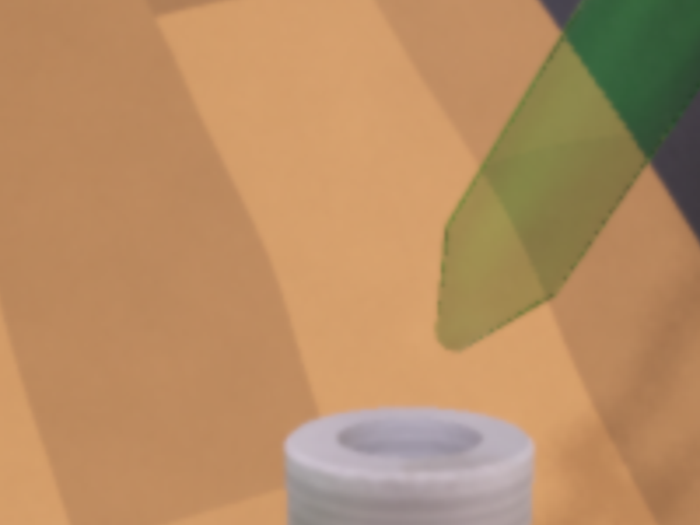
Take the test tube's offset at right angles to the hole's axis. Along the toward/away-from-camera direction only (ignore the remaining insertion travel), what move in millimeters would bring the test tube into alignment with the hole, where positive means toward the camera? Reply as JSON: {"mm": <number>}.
{"mm": -2}
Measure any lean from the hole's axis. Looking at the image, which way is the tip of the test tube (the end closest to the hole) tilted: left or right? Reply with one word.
left
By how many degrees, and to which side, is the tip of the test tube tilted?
26° to the left
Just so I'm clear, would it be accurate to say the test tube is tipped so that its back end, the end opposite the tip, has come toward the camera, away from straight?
Yes
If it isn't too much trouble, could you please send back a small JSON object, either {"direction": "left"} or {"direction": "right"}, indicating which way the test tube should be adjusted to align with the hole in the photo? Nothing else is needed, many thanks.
{"direction": "left"}
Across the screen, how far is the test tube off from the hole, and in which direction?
3 mm to the right
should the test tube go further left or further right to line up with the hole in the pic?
further left
